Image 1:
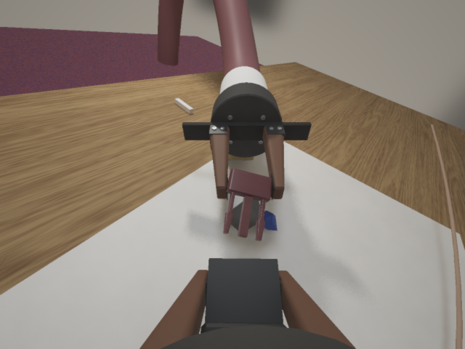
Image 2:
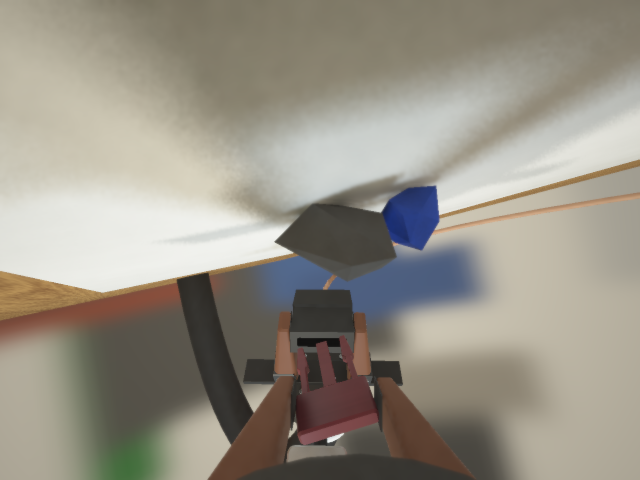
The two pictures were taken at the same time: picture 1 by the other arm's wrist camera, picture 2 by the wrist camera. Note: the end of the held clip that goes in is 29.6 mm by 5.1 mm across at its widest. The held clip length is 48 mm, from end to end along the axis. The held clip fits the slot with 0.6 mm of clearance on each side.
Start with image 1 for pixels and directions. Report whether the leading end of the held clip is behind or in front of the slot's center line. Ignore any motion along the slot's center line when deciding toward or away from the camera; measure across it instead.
Behind
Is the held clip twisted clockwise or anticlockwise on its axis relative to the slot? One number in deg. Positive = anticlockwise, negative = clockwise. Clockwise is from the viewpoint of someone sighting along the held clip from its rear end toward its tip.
14
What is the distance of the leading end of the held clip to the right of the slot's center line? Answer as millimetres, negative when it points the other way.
-0.1
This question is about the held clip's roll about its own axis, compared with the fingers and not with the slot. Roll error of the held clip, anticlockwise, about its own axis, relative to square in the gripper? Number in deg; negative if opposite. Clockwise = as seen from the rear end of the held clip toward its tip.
13
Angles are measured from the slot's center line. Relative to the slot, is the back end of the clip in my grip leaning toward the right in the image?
Yes
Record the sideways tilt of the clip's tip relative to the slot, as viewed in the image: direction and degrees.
Left, 9°
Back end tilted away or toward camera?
toward
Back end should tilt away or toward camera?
away
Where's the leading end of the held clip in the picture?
(242, 237)
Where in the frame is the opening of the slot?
(242, 260)
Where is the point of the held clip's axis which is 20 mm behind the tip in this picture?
(246, 209)
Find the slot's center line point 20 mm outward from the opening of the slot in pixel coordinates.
(242, 228)
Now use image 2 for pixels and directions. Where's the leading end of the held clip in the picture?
(321, 345)
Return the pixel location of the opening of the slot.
(321, 342)
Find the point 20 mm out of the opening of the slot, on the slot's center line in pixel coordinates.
(321, 364)
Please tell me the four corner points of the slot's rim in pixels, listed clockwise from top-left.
(296, 337), (347, 338), (346, 347), (297, 346)
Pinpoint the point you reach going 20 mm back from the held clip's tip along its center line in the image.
(327, 373)
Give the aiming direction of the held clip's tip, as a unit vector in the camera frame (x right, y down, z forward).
[-0.14, -0.36, 0.92]
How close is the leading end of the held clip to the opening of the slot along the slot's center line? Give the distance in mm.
16.7 mm
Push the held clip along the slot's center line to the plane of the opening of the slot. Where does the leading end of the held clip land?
(322, 328)
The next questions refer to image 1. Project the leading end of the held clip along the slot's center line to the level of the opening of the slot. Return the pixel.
(242, 263)
